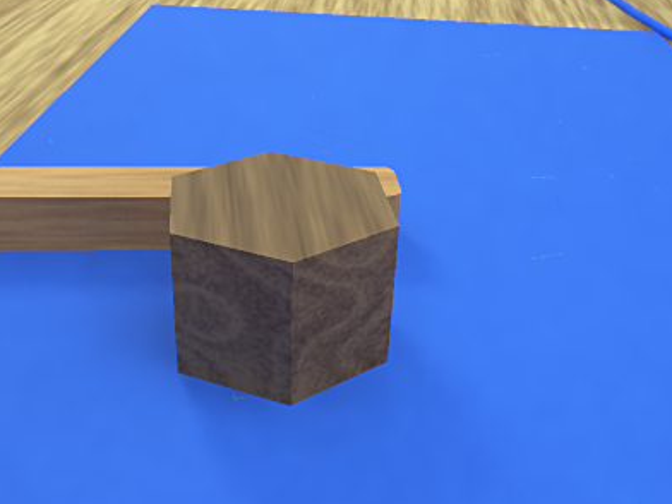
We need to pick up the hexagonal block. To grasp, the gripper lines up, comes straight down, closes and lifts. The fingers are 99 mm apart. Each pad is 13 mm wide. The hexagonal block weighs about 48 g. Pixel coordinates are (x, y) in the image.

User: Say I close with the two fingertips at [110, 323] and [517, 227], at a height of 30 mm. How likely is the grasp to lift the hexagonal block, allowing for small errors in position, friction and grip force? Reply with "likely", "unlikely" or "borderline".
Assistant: borderline
